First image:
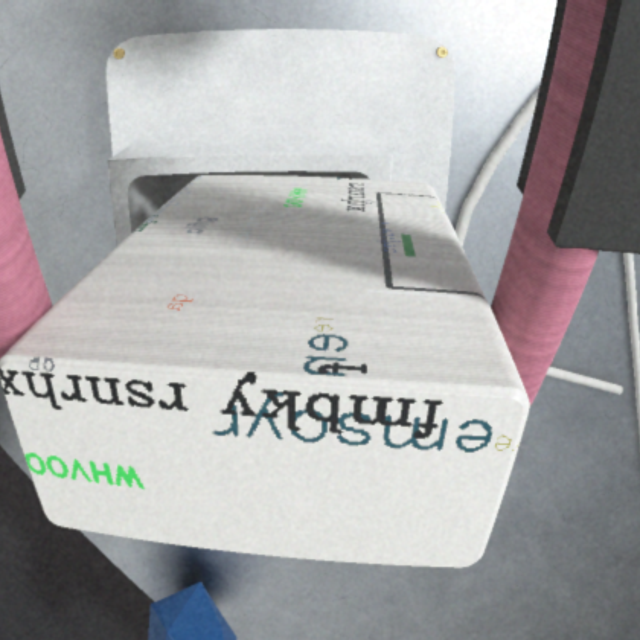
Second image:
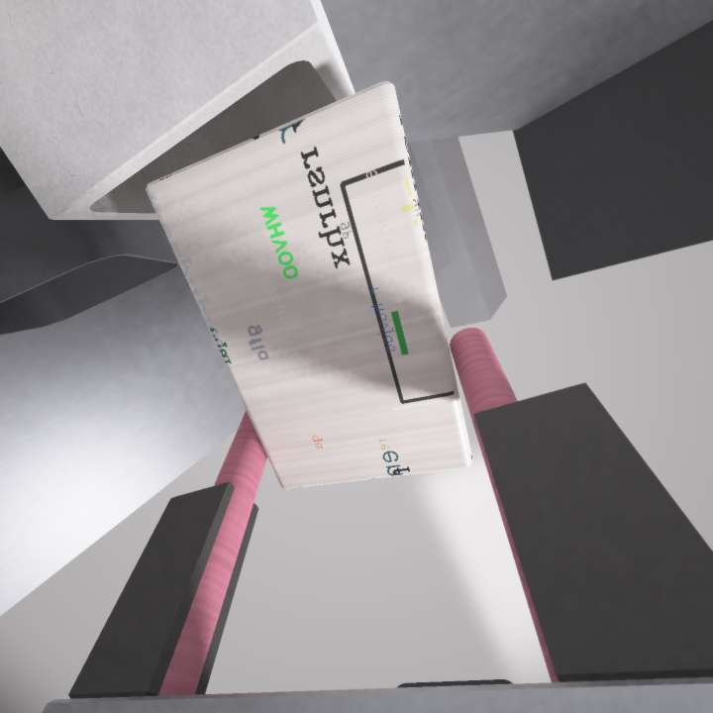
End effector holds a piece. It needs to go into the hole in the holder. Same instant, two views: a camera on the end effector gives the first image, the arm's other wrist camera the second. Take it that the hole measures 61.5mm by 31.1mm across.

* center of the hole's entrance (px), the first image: (250, 231)
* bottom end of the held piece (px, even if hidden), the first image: (311, 230)
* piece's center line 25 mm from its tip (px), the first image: (301, 268)
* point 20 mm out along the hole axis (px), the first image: (246, 258)
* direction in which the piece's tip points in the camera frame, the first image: [0.13, -0.52, 0.85]
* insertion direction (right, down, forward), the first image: [-0.01, -0.51, 0.86]
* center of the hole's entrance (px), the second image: (217, 155)
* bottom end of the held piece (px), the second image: (276, 149)
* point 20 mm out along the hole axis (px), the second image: (257, 234)
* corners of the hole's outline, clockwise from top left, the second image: (81, 211), (304, 53), (340, 105), (169, 213)
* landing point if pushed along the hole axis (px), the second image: (263, 120)
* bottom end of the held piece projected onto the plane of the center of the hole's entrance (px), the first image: (309, 223)

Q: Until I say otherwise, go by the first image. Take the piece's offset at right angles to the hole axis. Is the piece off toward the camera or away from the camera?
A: toward the camera

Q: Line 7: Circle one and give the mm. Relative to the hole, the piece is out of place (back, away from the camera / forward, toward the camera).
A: Forward, toward the camera, 1.6 mm

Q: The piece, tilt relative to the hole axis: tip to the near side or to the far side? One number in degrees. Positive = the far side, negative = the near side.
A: 0

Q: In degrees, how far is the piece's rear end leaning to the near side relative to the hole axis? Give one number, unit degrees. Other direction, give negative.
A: 0

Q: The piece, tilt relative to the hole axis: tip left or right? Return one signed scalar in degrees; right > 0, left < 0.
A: 8

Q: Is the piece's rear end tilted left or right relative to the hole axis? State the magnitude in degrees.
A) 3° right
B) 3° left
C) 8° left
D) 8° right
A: C

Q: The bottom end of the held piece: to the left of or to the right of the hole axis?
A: right

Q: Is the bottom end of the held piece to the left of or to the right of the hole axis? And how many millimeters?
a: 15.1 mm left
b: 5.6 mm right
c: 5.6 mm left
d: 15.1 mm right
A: d

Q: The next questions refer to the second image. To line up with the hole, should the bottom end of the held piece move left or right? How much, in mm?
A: 13.5 mm left
